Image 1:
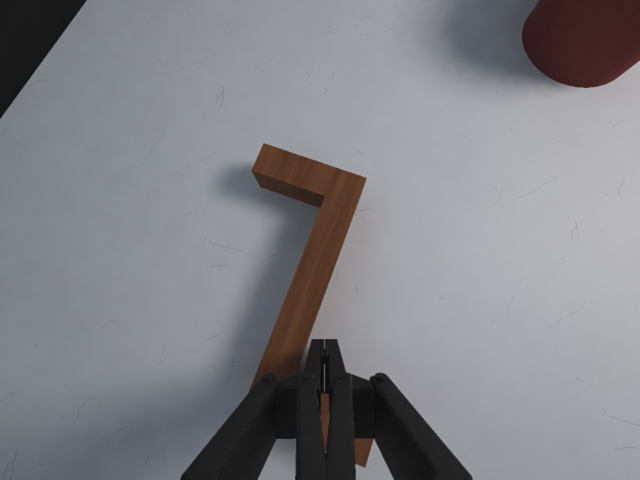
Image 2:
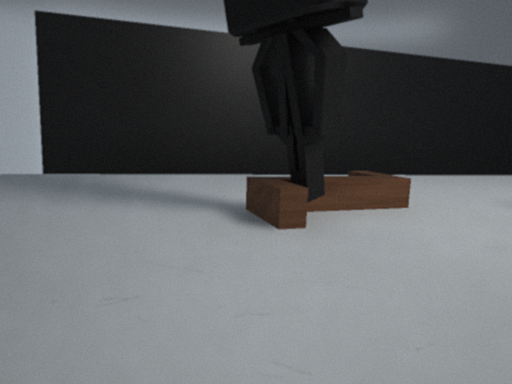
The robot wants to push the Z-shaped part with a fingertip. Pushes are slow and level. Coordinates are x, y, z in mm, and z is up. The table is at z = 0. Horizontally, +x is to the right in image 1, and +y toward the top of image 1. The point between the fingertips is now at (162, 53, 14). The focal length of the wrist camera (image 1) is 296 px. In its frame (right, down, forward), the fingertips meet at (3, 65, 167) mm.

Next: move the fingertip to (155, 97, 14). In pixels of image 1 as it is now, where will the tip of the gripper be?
(312, 277)

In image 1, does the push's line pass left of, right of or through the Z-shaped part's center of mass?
Through it

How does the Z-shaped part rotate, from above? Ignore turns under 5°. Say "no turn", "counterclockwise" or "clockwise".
no turn

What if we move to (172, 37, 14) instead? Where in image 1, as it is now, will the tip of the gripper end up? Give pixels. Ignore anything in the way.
(343, 385)

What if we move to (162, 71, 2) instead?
(324, 320)
